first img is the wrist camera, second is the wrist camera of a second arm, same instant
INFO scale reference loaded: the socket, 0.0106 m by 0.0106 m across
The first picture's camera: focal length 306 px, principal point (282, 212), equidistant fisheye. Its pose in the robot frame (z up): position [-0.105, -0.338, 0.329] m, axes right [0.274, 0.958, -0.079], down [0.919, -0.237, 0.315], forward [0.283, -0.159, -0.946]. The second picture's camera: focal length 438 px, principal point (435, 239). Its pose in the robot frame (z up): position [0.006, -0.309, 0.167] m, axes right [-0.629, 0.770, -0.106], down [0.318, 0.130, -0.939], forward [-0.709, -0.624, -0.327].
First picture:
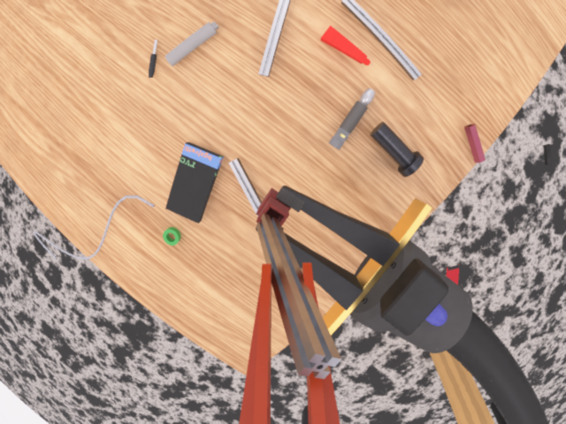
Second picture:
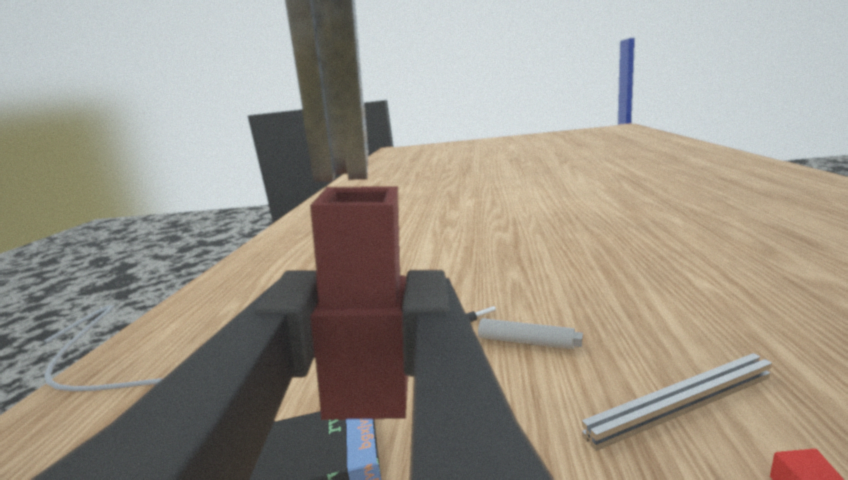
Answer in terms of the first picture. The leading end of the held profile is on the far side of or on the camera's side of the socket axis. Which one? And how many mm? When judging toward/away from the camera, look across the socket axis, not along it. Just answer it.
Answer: 2 mm to the far side
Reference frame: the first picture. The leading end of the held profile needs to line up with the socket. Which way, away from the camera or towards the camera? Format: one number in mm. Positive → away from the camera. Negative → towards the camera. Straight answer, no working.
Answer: -2
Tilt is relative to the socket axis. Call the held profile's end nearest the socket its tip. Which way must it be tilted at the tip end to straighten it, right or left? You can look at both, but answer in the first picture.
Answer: right
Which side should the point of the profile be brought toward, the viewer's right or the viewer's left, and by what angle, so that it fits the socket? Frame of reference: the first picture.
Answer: The viewer's right, 12°
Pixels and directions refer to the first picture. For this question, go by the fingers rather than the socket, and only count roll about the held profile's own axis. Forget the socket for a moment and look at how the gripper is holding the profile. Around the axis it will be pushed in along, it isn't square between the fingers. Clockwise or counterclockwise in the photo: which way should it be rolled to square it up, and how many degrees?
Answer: counterclockwise, 30 degrees
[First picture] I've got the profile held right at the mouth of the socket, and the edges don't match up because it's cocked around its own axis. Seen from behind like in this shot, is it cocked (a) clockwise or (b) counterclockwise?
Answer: b
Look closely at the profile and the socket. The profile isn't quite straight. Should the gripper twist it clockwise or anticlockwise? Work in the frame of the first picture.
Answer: clockwise
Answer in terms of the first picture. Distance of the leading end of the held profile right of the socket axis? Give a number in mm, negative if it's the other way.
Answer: -3
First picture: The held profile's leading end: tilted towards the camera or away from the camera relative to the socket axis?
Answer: towards
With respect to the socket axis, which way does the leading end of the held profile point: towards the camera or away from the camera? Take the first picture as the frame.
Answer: towards
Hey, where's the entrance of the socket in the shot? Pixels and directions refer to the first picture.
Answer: (272, 218)
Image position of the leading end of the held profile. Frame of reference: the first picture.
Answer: (267, 222)
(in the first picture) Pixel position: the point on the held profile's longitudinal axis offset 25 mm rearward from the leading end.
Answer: (273, 240)
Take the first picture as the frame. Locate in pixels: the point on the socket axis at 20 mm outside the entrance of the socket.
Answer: (271, 227)
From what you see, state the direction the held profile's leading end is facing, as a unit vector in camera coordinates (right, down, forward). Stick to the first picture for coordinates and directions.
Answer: [-0.19, -0.36, 0.92]
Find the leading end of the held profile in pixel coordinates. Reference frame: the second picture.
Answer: (342, 169)
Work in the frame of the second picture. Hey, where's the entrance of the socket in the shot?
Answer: (357, 194)
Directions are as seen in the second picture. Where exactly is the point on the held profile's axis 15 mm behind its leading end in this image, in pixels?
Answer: (333, 91)
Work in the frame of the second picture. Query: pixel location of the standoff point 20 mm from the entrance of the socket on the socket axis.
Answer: (351, 86)
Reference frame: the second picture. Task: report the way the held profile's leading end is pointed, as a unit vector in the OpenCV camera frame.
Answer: [-0.01, 0.84, 0.55]
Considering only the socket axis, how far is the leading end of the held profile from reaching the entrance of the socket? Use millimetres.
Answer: 5 mm
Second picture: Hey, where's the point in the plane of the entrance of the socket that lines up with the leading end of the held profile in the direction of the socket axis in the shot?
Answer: (344, 192)
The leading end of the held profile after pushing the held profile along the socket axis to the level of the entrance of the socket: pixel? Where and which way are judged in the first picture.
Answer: (267, 221)
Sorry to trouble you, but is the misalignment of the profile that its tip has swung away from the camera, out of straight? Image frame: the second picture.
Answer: Yes
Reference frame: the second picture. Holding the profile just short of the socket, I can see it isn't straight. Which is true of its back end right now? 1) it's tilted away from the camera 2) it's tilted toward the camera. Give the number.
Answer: 2
